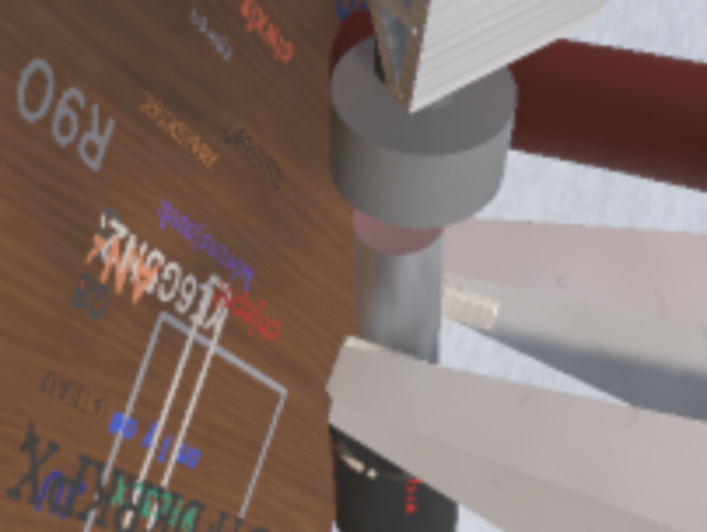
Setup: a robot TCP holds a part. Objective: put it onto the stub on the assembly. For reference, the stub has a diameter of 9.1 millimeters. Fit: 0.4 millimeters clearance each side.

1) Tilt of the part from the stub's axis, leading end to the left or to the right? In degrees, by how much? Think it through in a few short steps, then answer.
Leading end at [416, 166]
10 mm back along its center line: [425, 74]
If it were straight, that would be at [418, 77]
The difference has a component of 7.0 px to the right
At about 11.86 px/mm, that's 7.0 / 11.86 = 0.6 mm
Its rear end leans asin(0.6 / 10) = 3° that way, so its leading end points to the left
Answer: left, 3°
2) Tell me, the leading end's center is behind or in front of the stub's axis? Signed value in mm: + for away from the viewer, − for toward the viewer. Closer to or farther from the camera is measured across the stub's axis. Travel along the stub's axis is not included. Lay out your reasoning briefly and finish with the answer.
Leading end at [416, 166], stub at [399, 219]
Gap along the axis ≈ 8.2 mm
Pushed straight on, it lands at [414, 230]
Its miss has a component of 11.1 px toward the viewer
Scale that way ≈ 7.81 px/mm
Offset = 11.1 / 7.81 = 1.4 mm
Answer: -1.4
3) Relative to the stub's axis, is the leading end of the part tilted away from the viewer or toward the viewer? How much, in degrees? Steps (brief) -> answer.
If it were straight, the part would be seen about 46° from end-on
It's seen about 48° from end-on
Its rear end leans 48 - 46 = 2° away from the viewer, so its leading end points toward the viewer
Answer: toward, 2°
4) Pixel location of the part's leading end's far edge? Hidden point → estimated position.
[416, 106]
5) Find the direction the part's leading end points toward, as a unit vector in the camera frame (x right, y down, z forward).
[-0.04, 0.49, 0.87]
